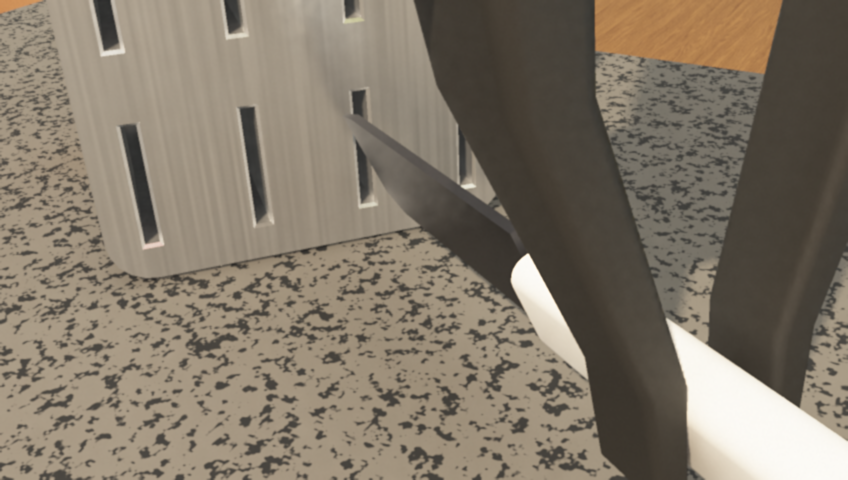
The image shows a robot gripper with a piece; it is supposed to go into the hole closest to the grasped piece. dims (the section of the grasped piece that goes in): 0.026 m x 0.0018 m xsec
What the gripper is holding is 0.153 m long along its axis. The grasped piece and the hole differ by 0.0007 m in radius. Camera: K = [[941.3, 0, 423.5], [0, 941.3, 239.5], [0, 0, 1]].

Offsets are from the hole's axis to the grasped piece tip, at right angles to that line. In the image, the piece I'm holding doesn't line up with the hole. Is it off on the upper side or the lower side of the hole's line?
upper

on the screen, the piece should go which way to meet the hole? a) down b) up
a

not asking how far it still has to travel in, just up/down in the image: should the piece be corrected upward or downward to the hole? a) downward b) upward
a

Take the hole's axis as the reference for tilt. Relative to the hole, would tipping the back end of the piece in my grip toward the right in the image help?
No

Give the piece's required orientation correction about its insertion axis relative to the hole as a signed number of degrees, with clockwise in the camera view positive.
24°

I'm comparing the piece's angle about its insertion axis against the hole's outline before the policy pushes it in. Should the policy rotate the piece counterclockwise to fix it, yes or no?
No.

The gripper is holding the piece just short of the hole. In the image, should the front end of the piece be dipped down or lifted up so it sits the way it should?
up

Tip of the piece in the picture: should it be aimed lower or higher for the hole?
higher

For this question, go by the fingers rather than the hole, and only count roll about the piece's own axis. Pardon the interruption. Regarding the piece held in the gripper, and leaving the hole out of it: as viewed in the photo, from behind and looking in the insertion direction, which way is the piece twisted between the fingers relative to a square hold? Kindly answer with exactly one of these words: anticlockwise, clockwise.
anticlockwise

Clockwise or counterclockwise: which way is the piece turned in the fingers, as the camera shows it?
counterclockwise

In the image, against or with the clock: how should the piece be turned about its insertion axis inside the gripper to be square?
with the clock

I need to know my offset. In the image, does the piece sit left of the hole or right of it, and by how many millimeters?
Left of it, 1.1 mm

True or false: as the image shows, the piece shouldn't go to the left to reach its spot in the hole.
True

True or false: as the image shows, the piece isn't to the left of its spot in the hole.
False
